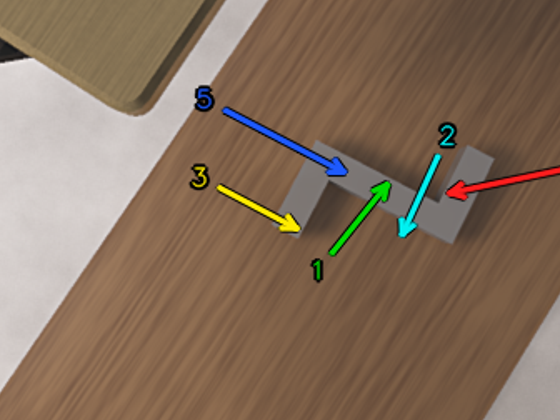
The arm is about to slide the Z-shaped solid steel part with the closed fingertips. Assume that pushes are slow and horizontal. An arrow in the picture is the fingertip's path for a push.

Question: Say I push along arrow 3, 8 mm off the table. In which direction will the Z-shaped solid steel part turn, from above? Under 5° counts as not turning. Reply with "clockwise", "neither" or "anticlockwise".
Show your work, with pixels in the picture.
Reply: The push goes from [219, 187] to [296, 228].
In the picture, it goes mostly right.
The center of mass is at [381, 192].
The push's line passes below the center of mass.
Pushing right, below the center of mass, turns it counterclockwise.
Answer: anticlockwise
